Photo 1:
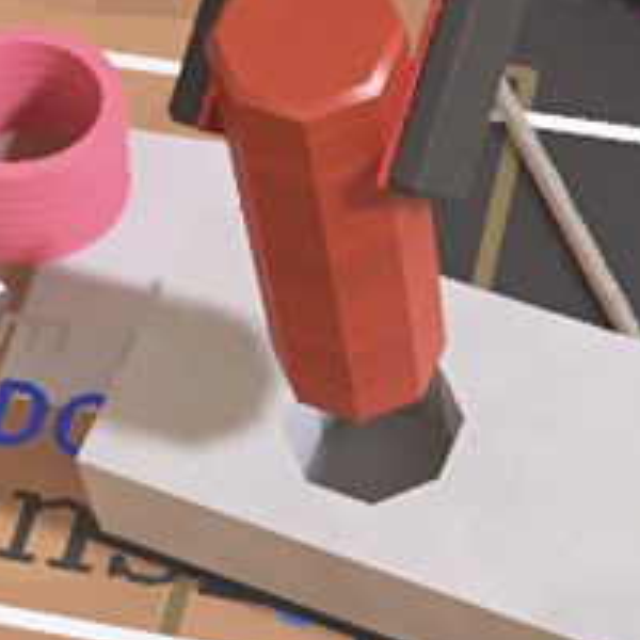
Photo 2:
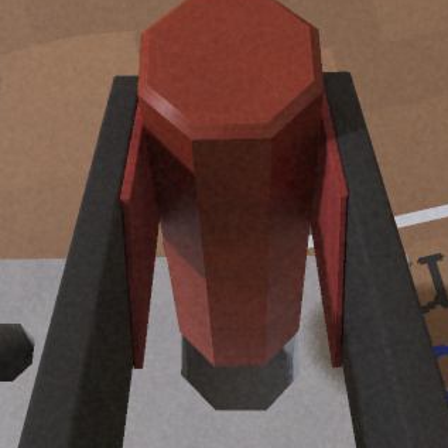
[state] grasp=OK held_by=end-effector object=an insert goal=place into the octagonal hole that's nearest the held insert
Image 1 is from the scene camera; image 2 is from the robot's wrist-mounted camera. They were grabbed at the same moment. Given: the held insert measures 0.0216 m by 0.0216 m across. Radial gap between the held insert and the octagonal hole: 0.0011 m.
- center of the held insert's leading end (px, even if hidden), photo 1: [359, 349]
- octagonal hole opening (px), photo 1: [372, 421]
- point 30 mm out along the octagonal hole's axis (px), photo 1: [353, 317]
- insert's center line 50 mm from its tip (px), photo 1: [326, 156]
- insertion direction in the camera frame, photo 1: [0.16, 0.55, 0.82]
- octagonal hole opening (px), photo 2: [239, 349]
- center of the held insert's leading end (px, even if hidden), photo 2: [238, 309]
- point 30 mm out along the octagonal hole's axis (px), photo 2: [239, 291]
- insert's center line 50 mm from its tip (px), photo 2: [233, 174]
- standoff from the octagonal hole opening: 21.4 mm
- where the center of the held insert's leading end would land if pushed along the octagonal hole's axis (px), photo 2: [239, 349]
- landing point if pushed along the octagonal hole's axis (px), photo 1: [373, 421]
